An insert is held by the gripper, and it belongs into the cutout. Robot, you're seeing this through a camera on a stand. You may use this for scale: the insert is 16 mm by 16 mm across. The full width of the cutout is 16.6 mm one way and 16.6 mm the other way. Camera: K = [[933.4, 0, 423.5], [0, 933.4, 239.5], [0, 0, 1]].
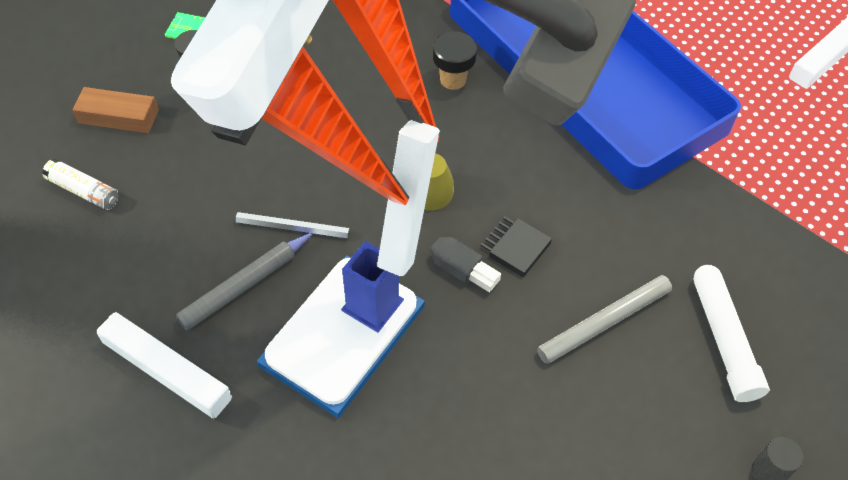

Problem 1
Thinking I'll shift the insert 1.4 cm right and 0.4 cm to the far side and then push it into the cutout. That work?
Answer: Not yet. That move goes the wrong way. Tilt the insert's rear end 9° left and 18° to the near side, pivoting on its tip. Roll it 8° clockwise, as seen from its rear end. Move the insert 1.4 cm left and 0.4 cm to the far side. Then push it straight in.

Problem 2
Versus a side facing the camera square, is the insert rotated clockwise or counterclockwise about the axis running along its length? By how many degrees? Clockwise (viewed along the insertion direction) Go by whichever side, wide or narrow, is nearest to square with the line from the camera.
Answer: 19° clockwise

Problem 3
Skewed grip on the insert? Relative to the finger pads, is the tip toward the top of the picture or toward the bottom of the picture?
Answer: down

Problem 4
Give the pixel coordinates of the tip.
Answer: (395, 264)

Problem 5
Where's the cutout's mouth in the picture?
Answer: (370, 263)

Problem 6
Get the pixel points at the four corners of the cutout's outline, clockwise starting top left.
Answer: (366, 246), (391, 260), (373, 282), (348, 267)

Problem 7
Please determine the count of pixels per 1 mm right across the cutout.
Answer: 1.8

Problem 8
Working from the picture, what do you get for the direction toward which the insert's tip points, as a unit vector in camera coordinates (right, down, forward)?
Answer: [-0.16, 0.78, 0.60]

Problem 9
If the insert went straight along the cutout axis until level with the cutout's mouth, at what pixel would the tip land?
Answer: (395, 269)
